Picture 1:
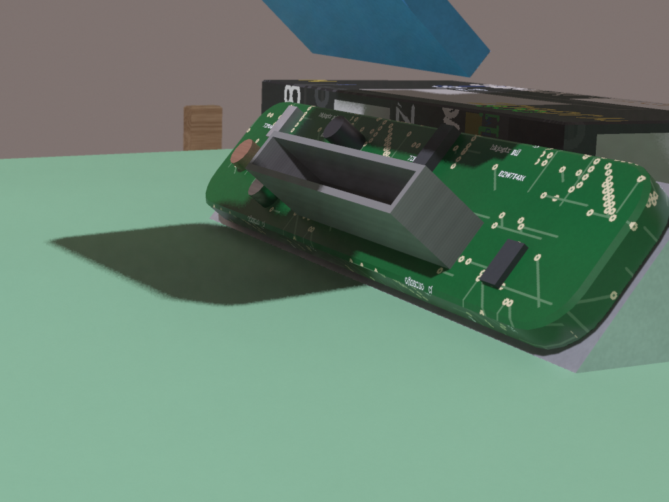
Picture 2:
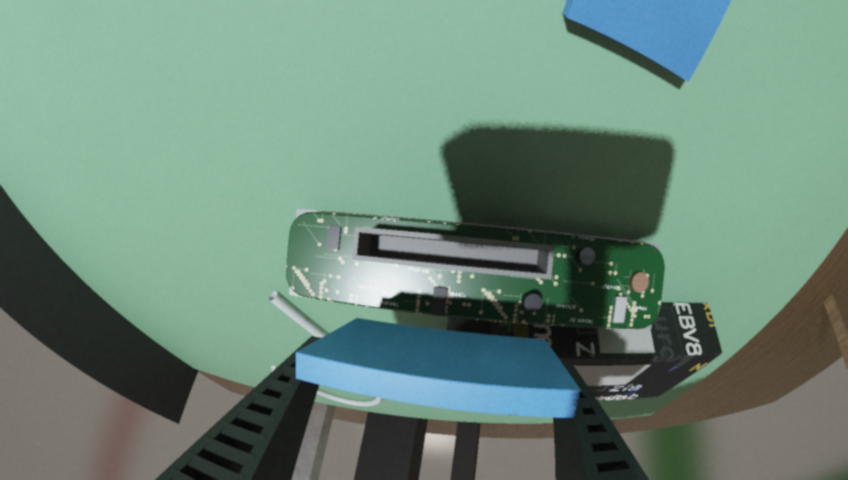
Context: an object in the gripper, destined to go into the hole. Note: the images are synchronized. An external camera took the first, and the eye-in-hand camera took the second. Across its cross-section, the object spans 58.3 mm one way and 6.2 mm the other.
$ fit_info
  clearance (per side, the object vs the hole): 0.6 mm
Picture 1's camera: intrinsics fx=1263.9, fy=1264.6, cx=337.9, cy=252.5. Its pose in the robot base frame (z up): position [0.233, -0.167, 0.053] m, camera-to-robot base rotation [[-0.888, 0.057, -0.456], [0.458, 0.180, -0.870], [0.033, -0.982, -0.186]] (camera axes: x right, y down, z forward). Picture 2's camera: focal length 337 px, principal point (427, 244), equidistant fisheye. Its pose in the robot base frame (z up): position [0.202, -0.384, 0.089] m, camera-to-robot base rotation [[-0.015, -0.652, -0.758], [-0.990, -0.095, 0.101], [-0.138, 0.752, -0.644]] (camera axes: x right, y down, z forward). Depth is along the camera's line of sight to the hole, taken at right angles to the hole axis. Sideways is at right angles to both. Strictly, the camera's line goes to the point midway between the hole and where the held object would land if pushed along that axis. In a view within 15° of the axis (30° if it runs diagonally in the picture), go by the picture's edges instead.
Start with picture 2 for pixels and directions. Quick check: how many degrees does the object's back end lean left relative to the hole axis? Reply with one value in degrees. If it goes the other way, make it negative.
3
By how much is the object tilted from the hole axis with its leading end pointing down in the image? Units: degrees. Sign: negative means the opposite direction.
-1
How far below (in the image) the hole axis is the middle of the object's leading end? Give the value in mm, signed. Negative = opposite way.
26.3
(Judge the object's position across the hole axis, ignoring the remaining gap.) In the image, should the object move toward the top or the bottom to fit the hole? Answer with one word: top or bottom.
top
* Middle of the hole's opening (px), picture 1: (325, 167)
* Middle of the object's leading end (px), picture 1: (393, 52)
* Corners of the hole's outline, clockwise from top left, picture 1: (272, 136), (416, 171), (390, 205), (251, 163)
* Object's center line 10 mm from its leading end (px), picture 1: (361, 17)
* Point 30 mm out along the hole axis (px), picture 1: (214, 64)
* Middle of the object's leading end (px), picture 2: (448, 340)
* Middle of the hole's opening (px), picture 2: (452, 253)
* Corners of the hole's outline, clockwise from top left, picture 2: (358, 232), (549, 250), (546, 274), (356, 255)
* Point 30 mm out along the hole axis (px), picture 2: (448, 253)
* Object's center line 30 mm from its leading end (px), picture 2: (436, 376)
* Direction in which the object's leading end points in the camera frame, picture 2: [0.15, 0.01, 0.99]
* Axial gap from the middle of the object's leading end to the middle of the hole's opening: 2.5 mm
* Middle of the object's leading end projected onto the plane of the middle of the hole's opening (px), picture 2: (448, 338)
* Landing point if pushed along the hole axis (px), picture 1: (401, 61)
